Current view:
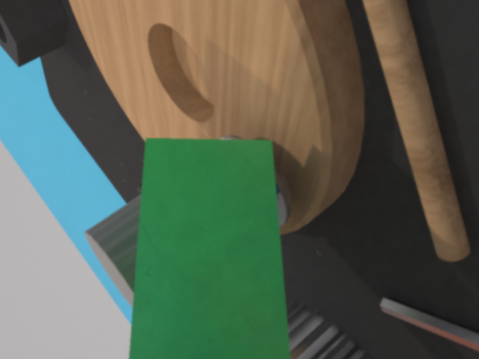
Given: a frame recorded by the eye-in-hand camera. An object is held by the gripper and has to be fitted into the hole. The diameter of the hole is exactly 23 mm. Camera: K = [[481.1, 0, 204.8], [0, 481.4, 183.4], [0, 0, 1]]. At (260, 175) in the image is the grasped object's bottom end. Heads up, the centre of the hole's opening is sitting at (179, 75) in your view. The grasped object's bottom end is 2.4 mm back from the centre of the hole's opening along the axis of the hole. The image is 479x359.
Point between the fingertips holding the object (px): (205, 191)
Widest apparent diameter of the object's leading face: 84 px
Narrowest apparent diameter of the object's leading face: 37 px
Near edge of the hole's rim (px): (196, 55)
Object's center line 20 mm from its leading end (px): (177, 234)
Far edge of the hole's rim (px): (165, 91)
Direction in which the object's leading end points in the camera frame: [0.77, -0.53, 0.34]
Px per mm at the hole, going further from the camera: 2.0
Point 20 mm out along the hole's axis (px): (100, 121)
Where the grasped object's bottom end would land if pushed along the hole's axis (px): (269, 168)
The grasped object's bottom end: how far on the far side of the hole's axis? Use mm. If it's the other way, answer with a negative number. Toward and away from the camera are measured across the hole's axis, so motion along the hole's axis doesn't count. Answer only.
-12.1
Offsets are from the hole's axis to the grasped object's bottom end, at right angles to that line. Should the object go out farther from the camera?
Yes
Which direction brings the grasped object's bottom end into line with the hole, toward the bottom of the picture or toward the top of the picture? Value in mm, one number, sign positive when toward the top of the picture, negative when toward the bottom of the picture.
+25.7
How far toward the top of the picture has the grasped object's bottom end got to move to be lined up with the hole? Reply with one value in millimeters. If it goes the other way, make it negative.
+25.7
